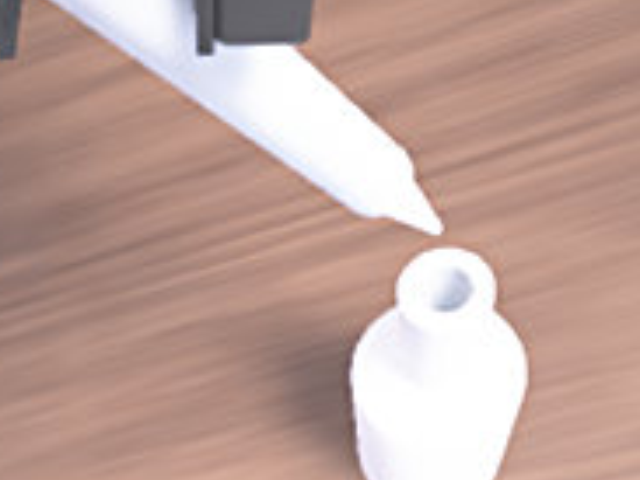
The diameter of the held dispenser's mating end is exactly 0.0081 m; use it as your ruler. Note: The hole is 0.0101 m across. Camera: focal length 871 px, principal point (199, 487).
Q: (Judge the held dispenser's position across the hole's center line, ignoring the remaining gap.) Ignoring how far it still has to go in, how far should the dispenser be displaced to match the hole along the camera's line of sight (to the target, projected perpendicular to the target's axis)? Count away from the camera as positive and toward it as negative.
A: -11.9 mm

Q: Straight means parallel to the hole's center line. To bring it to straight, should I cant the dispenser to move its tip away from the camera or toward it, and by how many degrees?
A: Tip toward the camera, 17.4°

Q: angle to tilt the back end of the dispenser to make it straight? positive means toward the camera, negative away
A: -17.4°
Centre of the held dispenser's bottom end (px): (436, 228)
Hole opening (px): (445, 289)
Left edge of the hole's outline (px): (416, 288)
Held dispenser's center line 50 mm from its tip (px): (308, 125)
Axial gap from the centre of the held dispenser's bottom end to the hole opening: 0.5 mm
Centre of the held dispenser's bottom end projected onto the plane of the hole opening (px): (436, 230)
